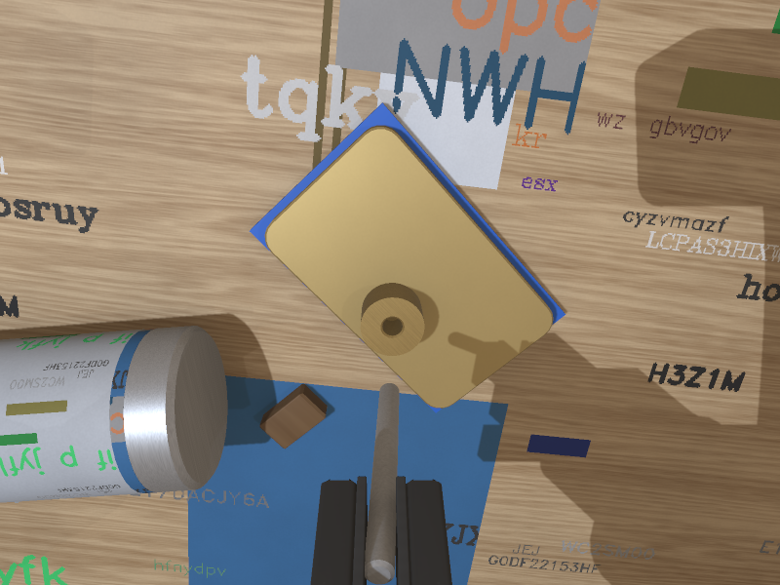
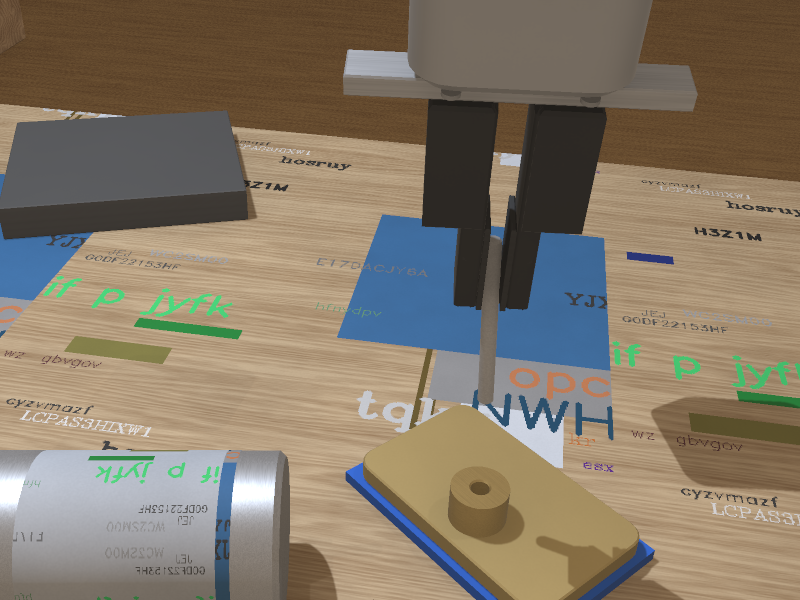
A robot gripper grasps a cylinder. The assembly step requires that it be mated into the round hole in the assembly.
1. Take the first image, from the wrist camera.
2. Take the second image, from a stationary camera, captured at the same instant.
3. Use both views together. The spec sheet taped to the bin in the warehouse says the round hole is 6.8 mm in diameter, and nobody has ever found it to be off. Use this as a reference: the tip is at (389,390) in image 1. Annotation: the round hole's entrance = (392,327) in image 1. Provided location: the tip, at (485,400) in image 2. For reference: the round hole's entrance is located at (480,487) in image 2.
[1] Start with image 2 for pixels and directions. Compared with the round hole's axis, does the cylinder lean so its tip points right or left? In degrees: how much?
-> 3° right
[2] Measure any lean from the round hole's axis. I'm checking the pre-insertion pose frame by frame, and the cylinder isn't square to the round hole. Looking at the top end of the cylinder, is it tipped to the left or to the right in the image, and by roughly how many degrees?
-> To the left, about 3°
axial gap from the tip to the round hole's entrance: 40 mm
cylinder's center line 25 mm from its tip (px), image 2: (488,338)
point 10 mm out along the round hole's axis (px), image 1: (393,340)
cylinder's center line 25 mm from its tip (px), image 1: (386,445)
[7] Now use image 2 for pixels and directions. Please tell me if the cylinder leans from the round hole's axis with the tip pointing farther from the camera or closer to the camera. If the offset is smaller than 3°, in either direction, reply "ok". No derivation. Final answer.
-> ok
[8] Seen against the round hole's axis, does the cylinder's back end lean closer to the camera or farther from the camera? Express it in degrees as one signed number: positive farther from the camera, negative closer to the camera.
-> 1
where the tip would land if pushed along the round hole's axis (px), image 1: (387,328)
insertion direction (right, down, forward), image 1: [0.00, -0.36, 0.93]
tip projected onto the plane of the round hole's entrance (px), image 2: (475,487)
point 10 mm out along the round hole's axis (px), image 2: (482,466)
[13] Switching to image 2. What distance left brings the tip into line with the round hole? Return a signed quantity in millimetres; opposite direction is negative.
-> -2
